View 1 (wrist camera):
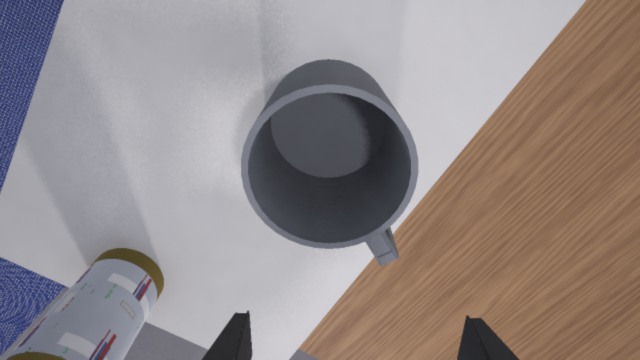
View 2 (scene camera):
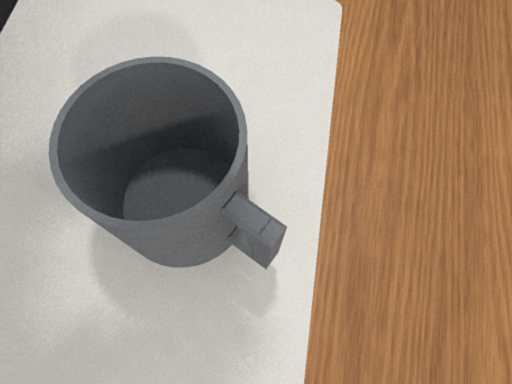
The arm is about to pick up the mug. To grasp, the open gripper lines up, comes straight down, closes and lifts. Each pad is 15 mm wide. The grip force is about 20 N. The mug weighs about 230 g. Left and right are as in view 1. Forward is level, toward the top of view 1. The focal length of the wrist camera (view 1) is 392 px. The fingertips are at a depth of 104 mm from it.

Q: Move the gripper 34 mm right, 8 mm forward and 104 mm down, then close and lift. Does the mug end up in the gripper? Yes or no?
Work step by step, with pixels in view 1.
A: Open fingertips: (353, 164) and (465, 166)
Their height above the table: 78 mm
Way in: clear.
The fingers overlap it by 11 mm from their tips.
Width at the pads: 4 mm
Once gripped, the pads press on it about 5° from head-on.
Weight: about 230 g
Center of mass: (333, 148), 37 mm horizontally from the middle of where it's gripped
The pads can hold that.
Answer: Yes

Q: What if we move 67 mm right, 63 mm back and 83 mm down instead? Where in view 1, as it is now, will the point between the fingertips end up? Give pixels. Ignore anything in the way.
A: (468, 305)

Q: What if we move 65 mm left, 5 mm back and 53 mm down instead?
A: (183, 240)

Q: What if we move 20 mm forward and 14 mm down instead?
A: (355, 242)
